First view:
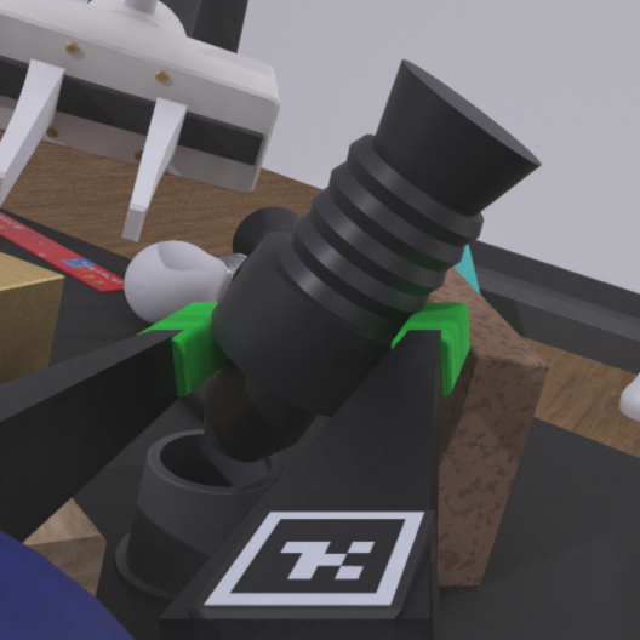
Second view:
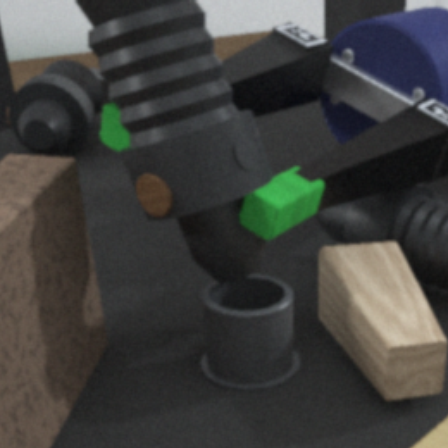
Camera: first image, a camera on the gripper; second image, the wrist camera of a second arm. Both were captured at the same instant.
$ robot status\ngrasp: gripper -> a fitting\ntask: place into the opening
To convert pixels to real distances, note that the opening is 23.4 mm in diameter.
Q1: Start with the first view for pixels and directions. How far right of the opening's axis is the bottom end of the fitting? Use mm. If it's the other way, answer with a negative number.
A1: 2.6
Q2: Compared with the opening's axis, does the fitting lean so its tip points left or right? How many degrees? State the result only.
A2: 20° left
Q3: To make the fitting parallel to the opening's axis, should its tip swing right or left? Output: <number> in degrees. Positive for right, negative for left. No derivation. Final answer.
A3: 20
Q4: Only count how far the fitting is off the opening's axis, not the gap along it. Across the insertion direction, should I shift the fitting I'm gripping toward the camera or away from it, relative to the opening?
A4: I should shift it away from the camera.
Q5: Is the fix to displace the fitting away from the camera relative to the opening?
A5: Yes
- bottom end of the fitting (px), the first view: (234, 439)
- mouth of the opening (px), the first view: (217, 459)
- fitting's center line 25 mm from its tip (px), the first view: (297, 353)
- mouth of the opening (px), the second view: (247, 293)
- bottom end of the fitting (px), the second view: (239, 273)
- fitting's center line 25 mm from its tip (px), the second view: (209, 194)
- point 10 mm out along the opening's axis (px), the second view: (245, 263)
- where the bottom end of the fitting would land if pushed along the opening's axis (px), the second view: (240, 290)
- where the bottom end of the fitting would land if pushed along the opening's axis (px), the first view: (228, 463)
